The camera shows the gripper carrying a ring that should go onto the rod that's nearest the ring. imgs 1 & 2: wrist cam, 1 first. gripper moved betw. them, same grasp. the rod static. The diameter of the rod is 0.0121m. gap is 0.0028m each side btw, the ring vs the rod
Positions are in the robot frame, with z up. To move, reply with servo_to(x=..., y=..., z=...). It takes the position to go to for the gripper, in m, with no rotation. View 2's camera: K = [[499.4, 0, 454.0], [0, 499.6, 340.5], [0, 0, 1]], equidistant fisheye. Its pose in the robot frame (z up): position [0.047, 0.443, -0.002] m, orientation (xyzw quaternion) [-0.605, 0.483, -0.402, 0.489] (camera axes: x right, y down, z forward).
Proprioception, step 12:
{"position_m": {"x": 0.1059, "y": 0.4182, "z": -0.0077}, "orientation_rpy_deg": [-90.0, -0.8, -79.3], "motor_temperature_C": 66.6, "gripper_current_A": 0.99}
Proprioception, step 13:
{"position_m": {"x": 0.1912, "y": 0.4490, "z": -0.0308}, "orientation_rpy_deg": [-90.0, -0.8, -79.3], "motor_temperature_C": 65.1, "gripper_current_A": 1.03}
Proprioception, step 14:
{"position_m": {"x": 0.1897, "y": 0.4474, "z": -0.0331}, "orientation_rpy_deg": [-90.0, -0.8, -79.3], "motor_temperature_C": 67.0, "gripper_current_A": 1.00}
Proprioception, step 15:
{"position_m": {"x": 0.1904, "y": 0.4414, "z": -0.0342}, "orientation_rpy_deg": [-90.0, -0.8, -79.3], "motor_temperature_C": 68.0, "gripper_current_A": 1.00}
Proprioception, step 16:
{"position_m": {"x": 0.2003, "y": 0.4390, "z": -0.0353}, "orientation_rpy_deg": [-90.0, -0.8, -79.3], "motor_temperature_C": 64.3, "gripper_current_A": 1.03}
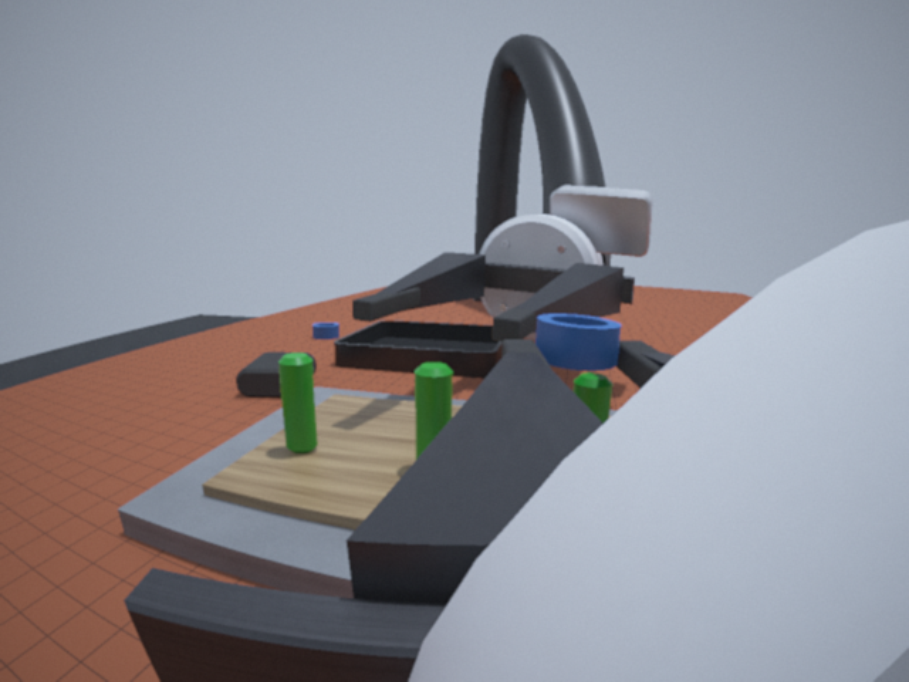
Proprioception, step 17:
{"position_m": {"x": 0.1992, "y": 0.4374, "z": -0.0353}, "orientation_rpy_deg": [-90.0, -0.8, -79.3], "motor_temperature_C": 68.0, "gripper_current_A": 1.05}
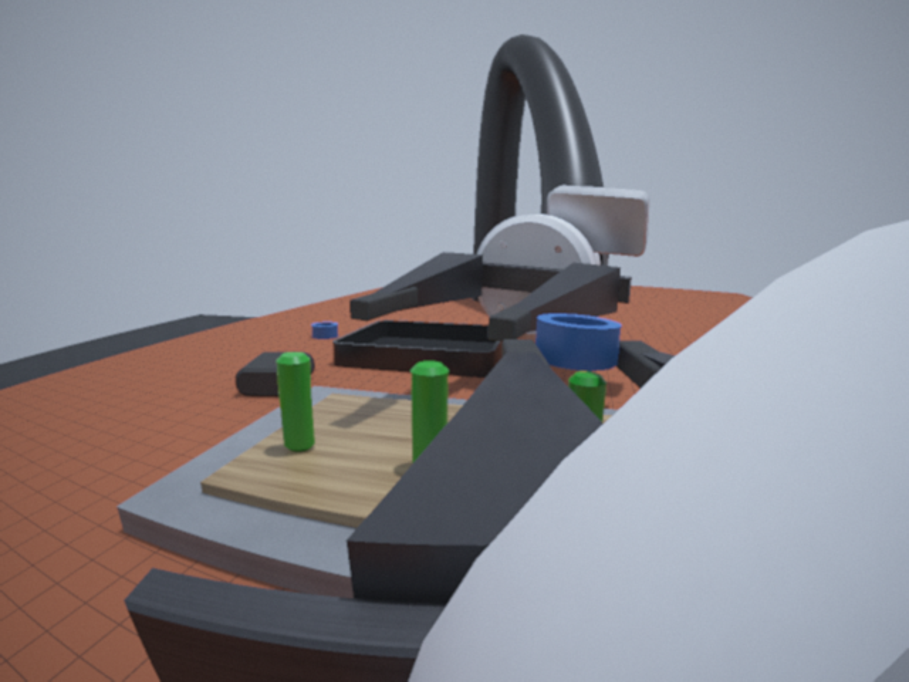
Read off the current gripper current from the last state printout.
1.05 A
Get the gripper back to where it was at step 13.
servo_to(x=0.1912, y=0.4490, z=-0.0308)
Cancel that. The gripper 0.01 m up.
servo_to(x=0.1992, y=0.4374, z=-0.0253)
